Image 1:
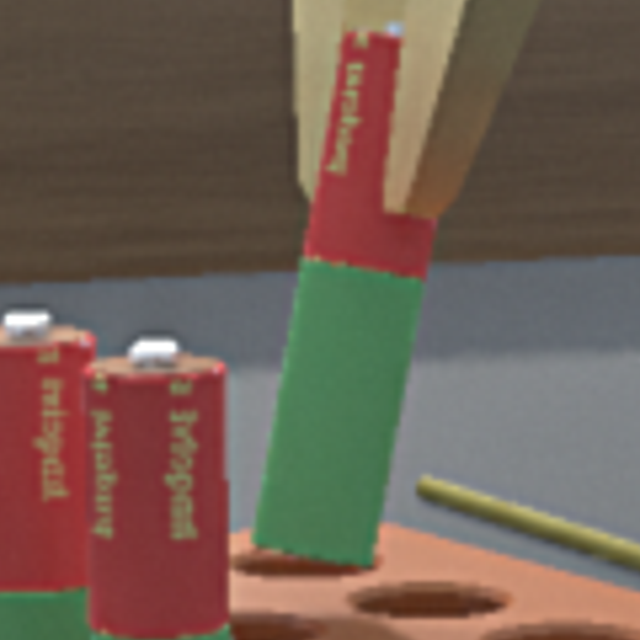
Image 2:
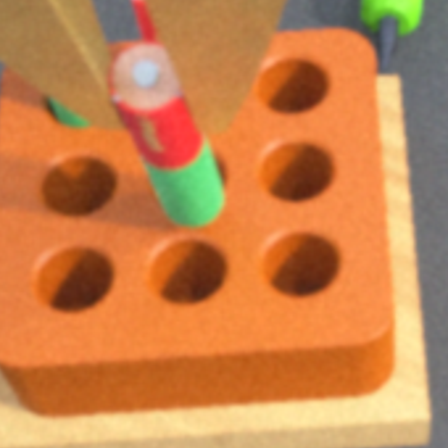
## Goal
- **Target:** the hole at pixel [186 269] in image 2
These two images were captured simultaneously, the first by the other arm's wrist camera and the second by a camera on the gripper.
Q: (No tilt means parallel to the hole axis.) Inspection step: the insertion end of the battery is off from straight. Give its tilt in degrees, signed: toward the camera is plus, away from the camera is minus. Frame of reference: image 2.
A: -14°

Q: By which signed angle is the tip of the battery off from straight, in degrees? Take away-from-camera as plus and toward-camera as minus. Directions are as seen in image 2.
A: +14°

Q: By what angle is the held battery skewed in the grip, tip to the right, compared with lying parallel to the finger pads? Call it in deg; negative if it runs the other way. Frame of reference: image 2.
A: 0

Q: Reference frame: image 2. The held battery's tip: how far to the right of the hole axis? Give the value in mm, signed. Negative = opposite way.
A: +4

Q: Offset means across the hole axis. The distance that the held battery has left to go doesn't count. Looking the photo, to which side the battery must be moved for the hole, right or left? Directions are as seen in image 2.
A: Left

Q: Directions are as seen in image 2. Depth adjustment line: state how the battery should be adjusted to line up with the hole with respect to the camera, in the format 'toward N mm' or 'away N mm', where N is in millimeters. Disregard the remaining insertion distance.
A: toward 10 mm
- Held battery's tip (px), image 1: [311, 557]
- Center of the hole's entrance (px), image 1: [429, 600]
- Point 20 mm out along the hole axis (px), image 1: [427, 368]
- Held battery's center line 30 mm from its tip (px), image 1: [375, 206]
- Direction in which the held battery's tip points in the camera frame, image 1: [-0.18, 0.98, 0.02]
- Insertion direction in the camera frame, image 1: [0.02, 0.99, 0.16]
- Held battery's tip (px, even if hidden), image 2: [192, 198]
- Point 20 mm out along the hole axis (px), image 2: [165, 199]
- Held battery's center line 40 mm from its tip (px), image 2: [151, 90]
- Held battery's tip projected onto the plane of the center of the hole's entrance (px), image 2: [197, 214]
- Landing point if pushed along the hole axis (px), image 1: [311, 613]

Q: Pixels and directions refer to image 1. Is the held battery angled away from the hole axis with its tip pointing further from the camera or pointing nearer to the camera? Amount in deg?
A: Nearer, 9 degrees

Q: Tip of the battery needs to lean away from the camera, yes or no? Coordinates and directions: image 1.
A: Yes

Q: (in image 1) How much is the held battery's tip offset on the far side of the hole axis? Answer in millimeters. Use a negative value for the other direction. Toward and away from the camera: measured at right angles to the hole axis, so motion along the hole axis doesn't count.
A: -5

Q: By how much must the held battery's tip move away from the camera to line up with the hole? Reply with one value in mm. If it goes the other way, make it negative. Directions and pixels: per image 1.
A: +5
